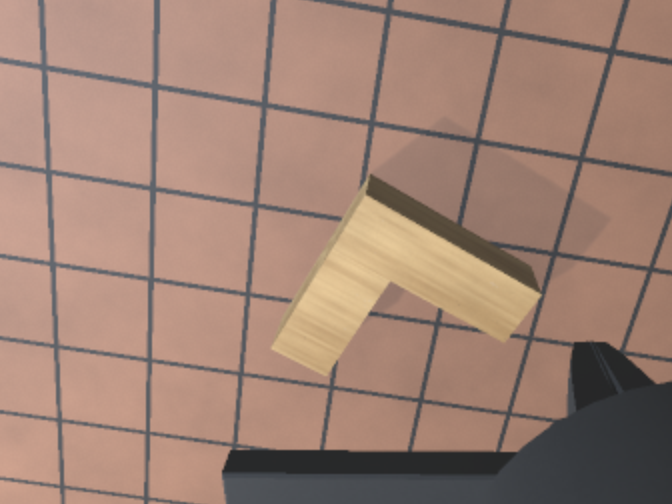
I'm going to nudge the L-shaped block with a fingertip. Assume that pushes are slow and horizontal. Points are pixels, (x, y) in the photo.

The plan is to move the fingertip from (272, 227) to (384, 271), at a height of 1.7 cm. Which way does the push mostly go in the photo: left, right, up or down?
right

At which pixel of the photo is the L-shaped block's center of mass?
(394, 275)

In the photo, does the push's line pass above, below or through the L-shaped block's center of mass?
Through it

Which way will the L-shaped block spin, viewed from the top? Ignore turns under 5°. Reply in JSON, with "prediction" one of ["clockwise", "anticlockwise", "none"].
{"prediction": "none"}
